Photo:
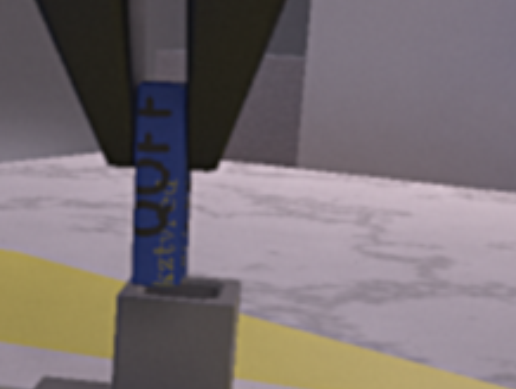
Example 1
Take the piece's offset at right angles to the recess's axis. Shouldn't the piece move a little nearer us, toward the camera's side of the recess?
No
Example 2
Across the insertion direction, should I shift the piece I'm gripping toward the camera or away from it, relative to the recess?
I should shift it away from the camera.
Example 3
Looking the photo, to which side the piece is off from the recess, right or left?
Left
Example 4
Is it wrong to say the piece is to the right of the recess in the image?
Yes
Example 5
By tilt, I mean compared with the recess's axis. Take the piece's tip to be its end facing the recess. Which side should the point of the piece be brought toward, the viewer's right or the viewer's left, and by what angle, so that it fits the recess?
The viewer's left, 1.5°
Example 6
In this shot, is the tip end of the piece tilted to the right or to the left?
It's tilted to the right.
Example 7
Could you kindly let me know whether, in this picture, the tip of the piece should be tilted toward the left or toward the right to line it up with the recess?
The tip should be tilted toward the left.
